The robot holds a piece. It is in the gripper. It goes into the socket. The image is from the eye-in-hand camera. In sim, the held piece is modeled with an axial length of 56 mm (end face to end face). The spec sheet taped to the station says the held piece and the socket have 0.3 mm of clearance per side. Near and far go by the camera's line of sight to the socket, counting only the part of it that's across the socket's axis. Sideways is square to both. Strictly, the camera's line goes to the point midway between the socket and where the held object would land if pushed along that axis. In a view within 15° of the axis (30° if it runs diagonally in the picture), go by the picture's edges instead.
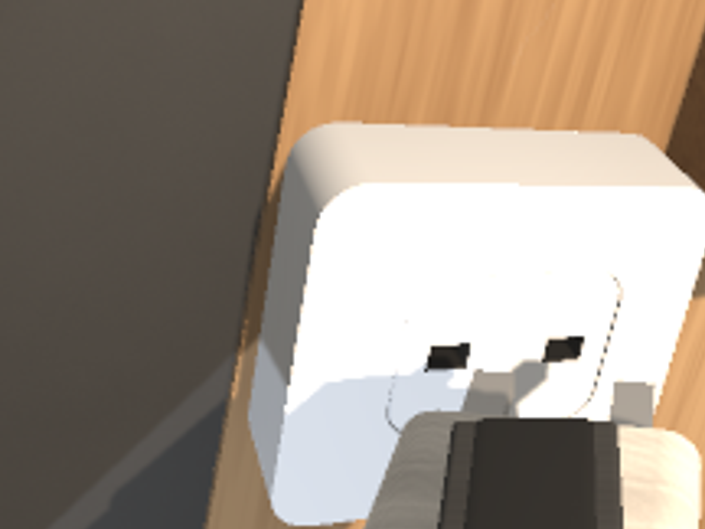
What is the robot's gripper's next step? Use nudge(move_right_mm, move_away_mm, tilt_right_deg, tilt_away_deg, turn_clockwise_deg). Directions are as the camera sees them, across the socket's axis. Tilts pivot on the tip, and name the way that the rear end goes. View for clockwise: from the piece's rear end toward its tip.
nudge(-5.1, 8.0, 27, 16, 14)

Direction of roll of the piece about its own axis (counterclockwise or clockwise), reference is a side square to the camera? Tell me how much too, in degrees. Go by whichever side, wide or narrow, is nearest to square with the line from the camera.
Counterclockwise, 9°

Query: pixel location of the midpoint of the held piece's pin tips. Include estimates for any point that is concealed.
(564, 384)

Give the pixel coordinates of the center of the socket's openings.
(507, 353)

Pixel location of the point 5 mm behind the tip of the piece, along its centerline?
(560, 405)

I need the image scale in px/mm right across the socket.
5.8

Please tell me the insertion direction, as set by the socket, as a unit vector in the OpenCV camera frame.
[-0.42, -0.43, 0.80]

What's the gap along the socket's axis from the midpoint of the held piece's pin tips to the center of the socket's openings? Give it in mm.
22 mm

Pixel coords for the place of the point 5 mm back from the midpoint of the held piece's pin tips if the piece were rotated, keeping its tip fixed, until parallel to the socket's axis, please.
(577, 404)

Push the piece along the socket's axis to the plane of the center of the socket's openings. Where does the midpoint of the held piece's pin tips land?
(514, 307)
